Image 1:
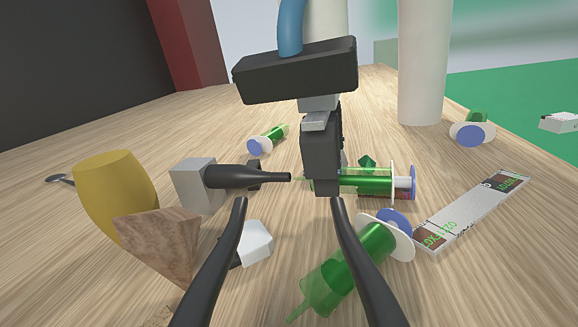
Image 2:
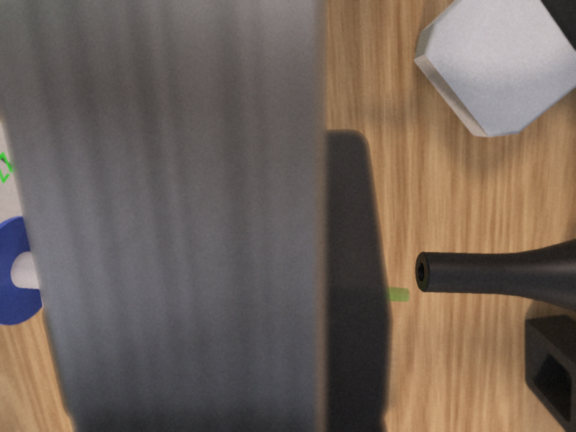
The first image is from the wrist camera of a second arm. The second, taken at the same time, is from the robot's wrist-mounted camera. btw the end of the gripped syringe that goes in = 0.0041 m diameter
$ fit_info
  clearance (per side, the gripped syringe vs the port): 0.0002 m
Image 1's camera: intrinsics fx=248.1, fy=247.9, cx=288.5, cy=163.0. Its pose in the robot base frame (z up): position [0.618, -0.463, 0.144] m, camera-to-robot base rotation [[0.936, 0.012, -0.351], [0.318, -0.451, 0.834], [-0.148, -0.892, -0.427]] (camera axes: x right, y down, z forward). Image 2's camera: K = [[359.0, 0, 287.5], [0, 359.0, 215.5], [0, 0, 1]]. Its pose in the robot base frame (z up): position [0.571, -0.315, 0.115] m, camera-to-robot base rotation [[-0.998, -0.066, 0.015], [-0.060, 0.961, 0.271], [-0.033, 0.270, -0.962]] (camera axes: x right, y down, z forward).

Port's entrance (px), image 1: (289, 177)
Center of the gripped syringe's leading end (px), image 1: (293, 178)
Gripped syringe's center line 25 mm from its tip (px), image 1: (319, 179)
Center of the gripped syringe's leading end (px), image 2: (407, 295)
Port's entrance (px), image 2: (421, 271)
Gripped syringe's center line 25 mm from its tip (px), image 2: (310, 288)
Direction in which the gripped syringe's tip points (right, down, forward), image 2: [1.00, 0.06, -0.02]
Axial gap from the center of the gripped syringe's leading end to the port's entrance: 0.2 mm
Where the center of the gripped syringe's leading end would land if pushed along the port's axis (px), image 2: (408, 295)
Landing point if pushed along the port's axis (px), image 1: (293, 178)
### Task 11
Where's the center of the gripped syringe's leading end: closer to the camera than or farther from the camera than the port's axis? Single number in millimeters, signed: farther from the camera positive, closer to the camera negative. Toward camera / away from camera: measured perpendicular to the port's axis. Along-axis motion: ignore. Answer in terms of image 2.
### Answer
10.3
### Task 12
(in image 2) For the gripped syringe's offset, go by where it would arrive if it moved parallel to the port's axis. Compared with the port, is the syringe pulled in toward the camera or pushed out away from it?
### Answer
Pushed out
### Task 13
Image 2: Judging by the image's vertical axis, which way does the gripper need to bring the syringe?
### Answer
Up
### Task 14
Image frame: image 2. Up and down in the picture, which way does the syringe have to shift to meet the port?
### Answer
Up
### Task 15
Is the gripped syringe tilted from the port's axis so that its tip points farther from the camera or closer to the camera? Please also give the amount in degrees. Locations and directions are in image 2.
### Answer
1° farther
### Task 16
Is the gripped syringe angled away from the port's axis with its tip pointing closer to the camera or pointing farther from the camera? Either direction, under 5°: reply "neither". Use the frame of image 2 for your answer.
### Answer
neither
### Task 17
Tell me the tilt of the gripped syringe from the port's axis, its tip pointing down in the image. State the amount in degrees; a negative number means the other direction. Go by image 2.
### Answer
2
